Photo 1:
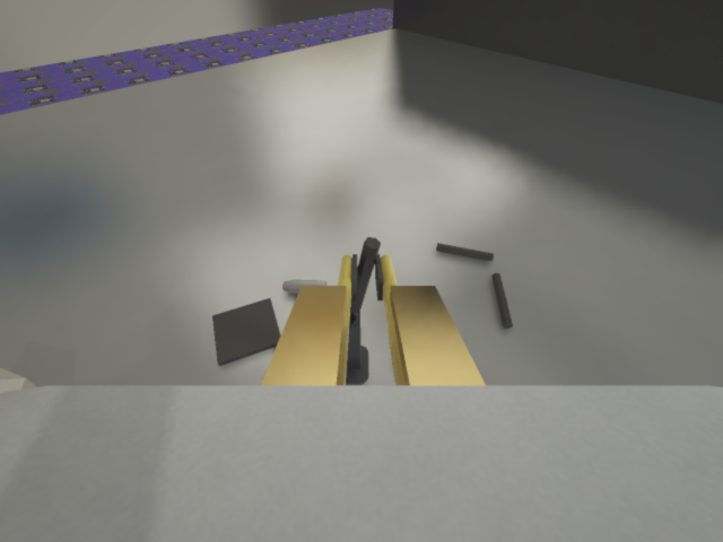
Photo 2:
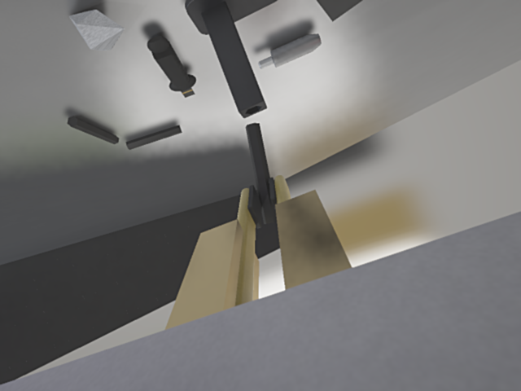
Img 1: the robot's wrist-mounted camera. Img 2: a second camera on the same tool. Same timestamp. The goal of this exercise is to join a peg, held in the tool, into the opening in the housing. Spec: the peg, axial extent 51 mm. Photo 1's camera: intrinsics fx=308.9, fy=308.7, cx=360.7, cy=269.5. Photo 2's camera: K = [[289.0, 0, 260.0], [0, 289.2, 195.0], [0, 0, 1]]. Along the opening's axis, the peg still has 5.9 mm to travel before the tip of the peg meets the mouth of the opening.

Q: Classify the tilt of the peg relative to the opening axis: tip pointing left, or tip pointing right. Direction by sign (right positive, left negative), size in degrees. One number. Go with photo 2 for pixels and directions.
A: 10

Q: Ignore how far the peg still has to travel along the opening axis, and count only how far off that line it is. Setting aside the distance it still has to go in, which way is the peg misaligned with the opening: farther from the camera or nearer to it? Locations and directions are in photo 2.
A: Farther

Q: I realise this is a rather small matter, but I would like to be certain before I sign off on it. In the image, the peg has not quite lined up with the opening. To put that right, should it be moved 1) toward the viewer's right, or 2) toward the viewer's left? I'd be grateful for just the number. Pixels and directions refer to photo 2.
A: 1

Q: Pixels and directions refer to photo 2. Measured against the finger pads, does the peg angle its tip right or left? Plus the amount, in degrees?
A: 10 degrees right

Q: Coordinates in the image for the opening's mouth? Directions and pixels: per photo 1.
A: (348, 318)

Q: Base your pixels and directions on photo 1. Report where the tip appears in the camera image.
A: (354, 307)

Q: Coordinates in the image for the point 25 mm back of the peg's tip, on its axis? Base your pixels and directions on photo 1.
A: (362, 280)

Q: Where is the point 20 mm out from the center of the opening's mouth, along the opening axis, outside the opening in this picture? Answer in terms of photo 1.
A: (347, 297)

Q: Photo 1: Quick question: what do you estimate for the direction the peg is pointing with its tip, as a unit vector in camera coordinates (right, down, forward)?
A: [-0.17, 0.65, 0.74]

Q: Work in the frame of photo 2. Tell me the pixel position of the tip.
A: (252, 125)

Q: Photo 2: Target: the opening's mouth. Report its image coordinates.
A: (253, 110)

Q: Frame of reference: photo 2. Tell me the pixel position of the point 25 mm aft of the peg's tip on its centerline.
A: (261, 172)

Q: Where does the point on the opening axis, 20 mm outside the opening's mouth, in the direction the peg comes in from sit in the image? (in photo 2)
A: (267, 146)

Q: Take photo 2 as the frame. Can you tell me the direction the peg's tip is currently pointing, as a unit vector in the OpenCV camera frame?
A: [-0.19, -0.98, 0.05]

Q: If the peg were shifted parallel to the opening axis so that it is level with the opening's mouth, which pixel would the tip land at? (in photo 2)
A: (248, 114)

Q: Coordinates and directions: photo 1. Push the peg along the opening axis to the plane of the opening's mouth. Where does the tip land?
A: (354, 313)
